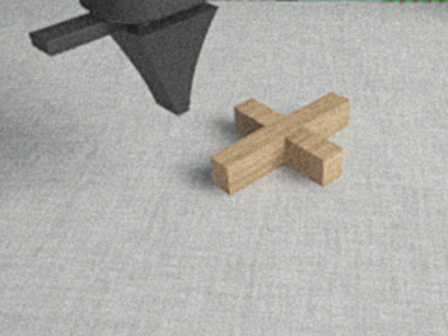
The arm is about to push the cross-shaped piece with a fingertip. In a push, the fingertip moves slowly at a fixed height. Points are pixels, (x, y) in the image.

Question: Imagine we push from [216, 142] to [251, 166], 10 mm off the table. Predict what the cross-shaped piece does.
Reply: It slides, and turns counterclockwise by about 25° (seen from above).
